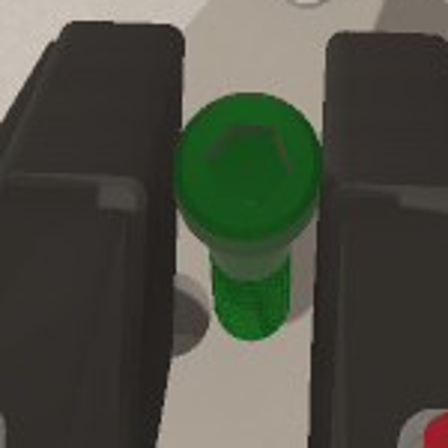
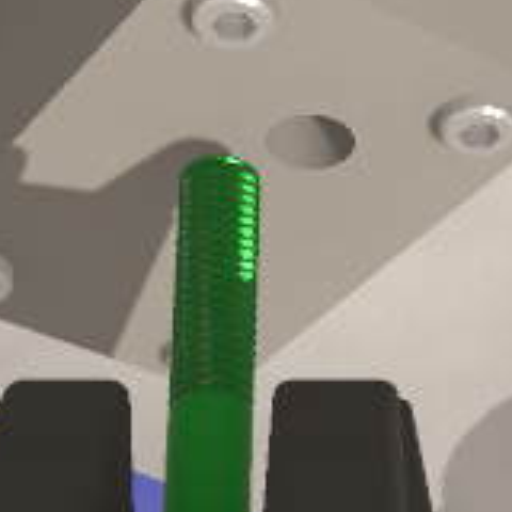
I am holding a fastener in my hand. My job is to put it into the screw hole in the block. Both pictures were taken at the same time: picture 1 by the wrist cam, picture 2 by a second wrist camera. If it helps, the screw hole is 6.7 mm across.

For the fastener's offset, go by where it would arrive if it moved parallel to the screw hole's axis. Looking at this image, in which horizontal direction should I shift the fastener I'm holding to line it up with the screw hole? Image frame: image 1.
To the left.
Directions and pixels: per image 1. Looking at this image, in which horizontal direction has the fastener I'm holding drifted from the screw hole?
To the right.
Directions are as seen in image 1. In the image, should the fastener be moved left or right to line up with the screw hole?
Left
